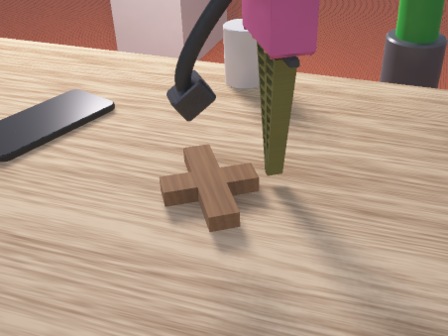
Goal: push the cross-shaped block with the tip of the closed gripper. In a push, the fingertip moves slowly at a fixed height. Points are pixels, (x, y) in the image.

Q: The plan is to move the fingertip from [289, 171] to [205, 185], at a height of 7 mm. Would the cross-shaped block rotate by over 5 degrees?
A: No
